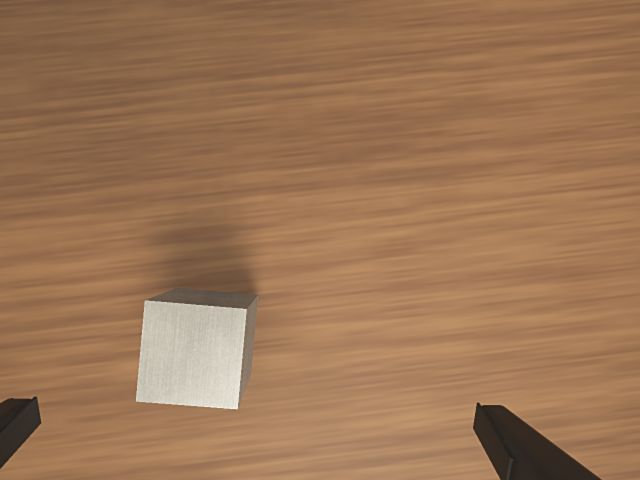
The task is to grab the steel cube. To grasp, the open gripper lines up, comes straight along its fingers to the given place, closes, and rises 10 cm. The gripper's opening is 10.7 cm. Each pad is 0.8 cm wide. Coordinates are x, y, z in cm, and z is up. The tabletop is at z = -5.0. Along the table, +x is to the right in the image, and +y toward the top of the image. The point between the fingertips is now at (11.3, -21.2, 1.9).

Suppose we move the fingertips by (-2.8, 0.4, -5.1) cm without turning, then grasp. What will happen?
It's held firmly, and lifts cleanly.

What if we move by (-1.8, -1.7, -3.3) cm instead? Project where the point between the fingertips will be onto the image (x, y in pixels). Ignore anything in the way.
(215, 422)

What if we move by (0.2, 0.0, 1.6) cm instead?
(261, 443)

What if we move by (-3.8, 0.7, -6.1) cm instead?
(180, 329)

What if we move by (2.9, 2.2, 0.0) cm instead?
(379, 321)

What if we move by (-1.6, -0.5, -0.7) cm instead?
(202, 419)
